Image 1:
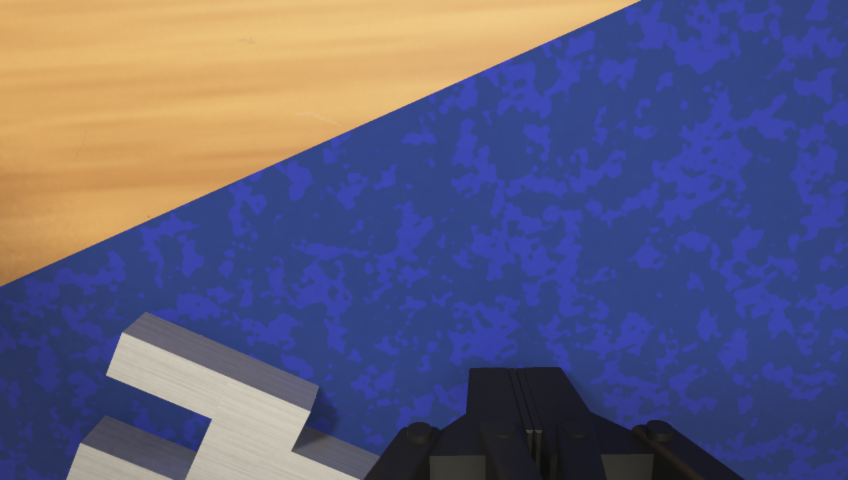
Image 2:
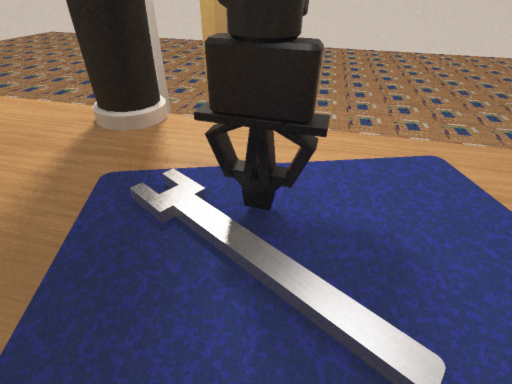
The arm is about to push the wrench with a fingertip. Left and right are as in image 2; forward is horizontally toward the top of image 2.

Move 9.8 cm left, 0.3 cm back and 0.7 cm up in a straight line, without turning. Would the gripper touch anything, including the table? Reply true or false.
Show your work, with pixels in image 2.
Path of the gripper's tip: (259, 202) to (132, 196)
Height above the table: 0.6 cm to 1.3 cm
After 3.1 cm, a finger hits the wrench at (203, 200).
Answer: true
